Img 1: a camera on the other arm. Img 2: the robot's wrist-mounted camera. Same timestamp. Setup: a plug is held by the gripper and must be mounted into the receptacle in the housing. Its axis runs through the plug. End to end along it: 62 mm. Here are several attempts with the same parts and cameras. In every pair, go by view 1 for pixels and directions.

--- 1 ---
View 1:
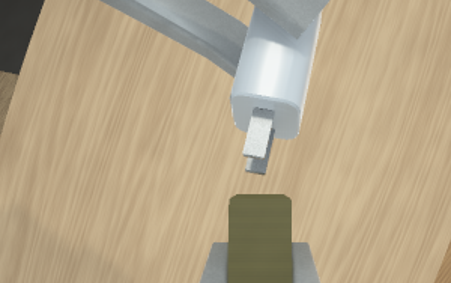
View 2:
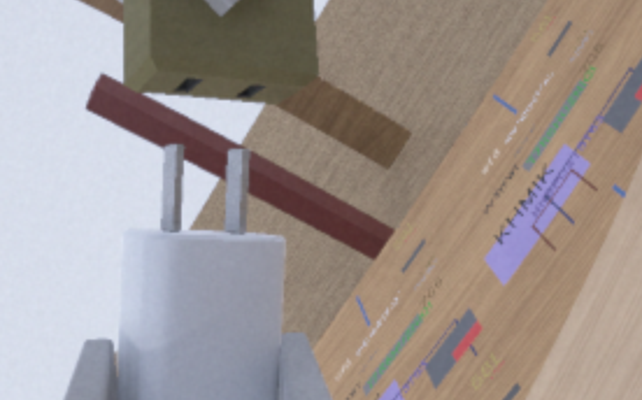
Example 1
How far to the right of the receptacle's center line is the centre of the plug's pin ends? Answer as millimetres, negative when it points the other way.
-1.8
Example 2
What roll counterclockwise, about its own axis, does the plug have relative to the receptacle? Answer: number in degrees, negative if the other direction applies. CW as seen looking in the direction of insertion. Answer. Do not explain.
-1
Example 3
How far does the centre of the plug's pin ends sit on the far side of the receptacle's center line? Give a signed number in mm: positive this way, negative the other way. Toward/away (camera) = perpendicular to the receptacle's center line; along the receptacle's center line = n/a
-3.6
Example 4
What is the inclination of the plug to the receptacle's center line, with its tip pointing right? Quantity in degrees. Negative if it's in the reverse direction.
-12
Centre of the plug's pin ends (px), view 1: (254, 165)
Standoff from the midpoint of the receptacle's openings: 12.1 mm

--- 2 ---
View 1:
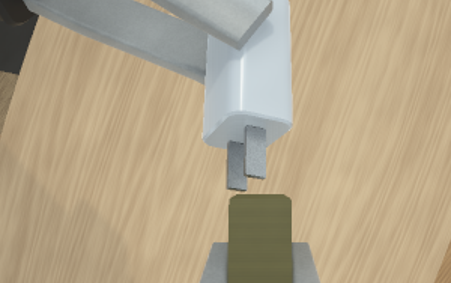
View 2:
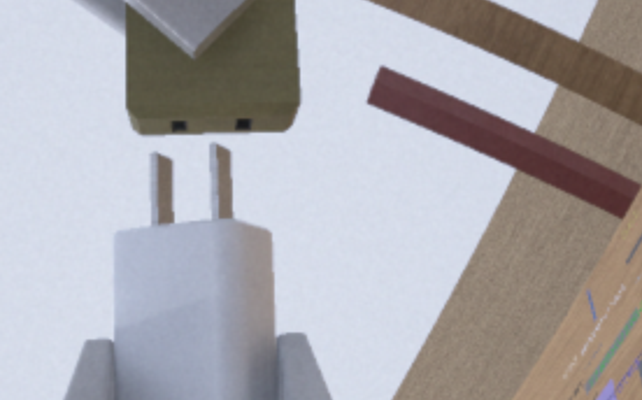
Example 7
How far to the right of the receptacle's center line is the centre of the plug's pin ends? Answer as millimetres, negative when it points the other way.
-4.4
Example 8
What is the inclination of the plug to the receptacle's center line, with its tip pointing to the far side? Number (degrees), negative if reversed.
0
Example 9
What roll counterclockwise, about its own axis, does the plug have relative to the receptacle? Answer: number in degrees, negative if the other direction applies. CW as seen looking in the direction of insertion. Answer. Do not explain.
27
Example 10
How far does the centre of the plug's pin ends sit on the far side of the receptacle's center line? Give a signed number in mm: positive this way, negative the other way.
-4.1
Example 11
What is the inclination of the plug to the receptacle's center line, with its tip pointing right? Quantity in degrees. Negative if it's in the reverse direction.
0
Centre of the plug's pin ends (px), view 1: (245, 184)
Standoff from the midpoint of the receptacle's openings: 6.1 mm

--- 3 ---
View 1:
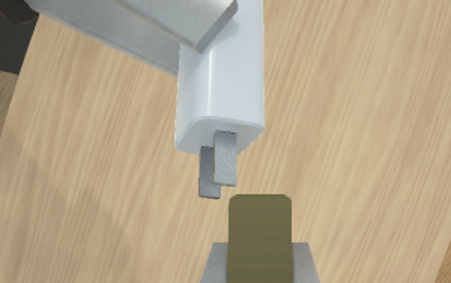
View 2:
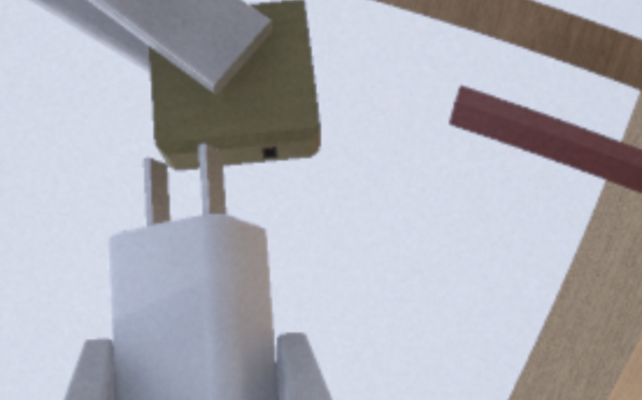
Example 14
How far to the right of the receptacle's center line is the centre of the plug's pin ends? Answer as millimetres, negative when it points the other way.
-12.5
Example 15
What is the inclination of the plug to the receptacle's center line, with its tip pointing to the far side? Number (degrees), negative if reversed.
1
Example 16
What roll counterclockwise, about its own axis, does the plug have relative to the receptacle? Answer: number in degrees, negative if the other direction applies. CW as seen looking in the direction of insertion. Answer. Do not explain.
24
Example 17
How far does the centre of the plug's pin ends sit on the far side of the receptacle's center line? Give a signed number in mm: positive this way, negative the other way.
-9.6
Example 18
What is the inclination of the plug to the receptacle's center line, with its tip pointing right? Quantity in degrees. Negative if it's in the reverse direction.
1
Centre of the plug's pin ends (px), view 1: (216, 192)
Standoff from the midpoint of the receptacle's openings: 1.8 mm
